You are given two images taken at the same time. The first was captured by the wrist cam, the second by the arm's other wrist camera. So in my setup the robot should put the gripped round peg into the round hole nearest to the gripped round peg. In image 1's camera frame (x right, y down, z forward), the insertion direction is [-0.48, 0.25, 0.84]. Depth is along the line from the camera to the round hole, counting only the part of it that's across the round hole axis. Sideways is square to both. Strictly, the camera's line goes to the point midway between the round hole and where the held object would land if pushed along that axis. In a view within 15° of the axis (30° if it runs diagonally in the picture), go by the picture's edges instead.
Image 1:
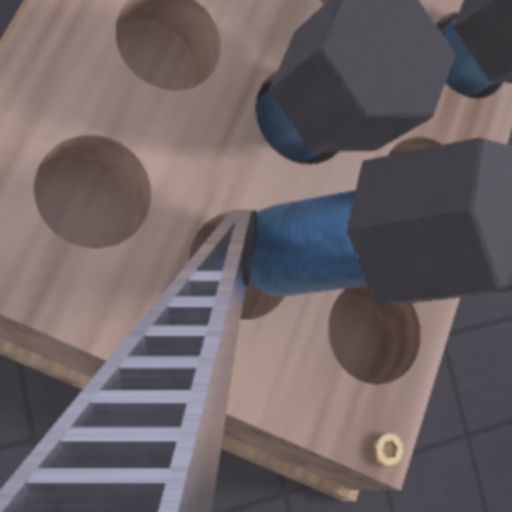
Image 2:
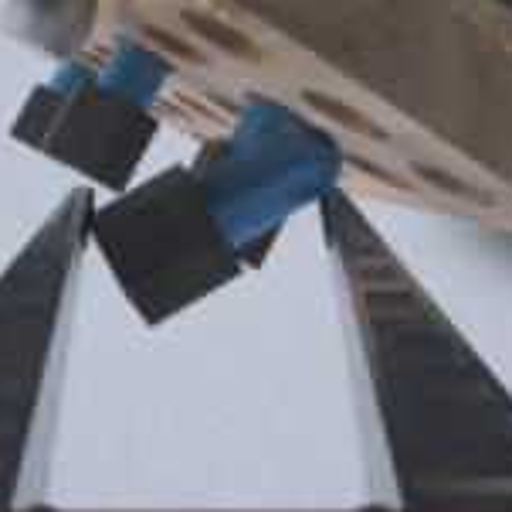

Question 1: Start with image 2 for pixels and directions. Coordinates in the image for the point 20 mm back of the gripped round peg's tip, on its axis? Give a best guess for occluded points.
[248, 194]
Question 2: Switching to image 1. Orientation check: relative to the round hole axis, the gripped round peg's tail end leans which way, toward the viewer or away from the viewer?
away
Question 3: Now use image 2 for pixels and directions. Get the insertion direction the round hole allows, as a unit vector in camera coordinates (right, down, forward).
[0.48, -0.87, 0.09]
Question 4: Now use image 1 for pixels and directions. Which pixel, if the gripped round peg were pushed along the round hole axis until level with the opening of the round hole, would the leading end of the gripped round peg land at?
[235, 261]
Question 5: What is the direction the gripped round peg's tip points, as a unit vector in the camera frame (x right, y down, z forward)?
[-0.86, 0.16, 0.48]
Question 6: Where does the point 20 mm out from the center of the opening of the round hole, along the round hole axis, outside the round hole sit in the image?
[286, 242]
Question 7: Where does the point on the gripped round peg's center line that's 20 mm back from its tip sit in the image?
[344, 240]
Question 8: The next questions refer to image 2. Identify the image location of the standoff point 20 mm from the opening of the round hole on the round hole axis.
[295, 204]
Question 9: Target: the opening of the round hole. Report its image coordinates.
[343, 115]
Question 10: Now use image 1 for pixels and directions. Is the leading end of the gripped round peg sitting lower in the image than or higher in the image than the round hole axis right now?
higher
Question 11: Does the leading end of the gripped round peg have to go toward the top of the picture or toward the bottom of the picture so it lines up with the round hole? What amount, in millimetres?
1 mm down
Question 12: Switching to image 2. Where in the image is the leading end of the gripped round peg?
[335, 142]
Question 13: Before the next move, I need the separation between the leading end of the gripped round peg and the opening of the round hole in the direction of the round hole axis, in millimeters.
5
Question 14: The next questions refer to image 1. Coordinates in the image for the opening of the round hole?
[242, 264]
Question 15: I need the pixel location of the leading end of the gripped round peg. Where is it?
[246, 255]
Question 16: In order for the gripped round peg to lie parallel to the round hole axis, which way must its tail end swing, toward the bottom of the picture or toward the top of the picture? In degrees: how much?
15° up
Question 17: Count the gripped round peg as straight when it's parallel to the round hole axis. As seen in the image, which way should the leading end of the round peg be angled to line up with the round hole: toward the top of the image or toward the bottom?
bottom
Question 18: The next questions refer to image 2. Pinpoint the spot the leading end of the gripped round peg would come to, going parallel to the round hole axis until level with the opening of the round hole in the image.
[348, 118]
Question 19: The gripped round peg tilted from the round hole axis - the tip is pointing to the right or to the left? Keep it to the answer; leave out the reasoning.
right
